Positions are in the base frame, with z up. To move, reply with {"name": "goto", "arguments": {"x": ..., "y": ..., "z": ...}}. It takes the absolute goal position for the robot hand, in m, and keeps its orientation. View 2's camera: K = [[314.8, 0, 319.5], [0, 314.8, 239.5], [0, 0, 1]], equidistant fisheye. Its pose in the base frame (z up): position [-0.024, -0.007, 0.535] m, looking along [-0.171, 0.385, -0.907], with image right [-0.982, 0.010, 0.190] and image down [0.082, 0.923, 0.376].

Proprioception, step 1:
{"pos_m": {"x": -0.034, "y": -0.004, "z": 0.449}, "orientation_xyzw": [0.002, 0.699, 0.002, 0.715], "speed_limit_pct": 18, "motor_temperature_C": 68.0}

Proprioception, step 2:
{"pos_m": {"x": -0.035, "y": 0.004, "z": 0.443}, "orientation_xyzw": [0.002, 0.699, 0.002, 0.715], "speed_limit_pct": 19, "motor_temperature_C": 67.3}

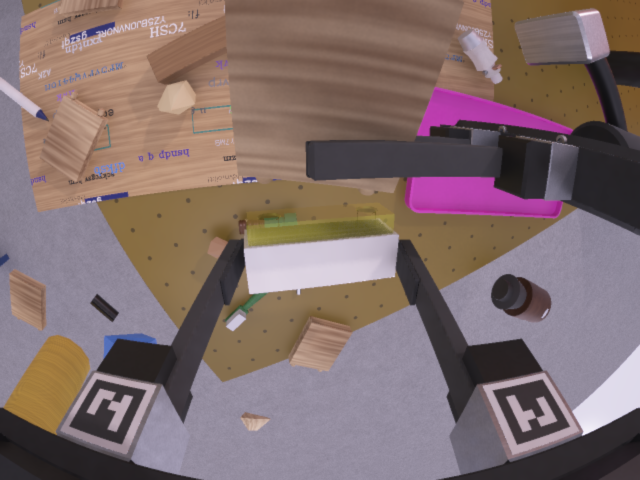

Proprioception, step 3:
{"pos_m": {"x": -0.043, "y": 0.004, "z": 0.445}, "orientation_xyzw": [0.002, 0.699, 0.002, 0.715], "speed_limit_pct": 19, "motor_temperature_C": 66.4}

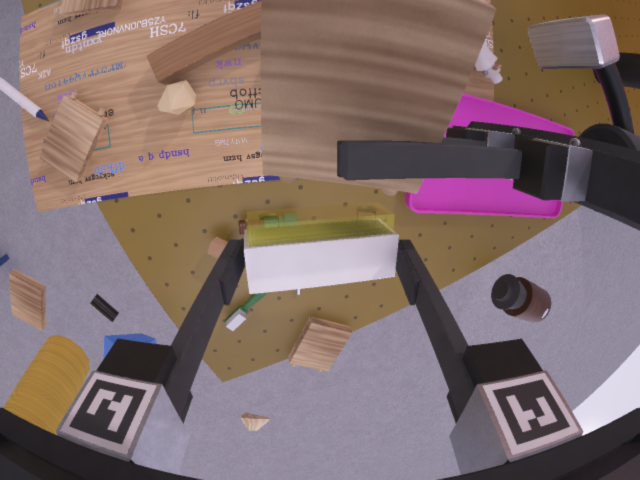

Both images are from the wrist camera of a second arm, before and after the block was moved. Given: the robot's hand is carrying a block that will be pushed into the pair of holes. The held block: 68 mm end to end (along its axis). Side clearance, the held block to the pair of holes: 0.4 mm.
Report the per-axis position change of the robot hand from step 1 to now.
{"x": -0.009, "y": 0.008, "z": -0.004}

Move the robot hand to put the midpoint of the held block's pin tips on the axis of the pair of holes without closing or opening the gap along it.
{"name": "goto", "arguments": {"x": -0.036, "y": 0.004, "z": 0.445}}
